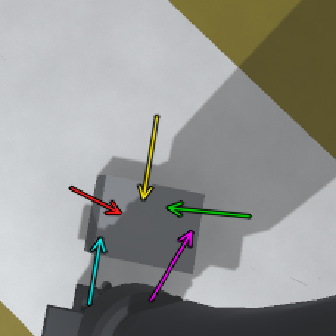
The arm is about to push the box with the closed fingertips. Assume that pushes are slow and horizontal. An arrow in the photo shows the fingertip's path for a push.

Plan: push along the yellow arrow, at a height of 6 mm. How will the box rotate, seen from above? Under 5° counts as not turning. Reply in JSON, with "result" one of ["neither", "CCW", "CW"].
{"result": "neither"}
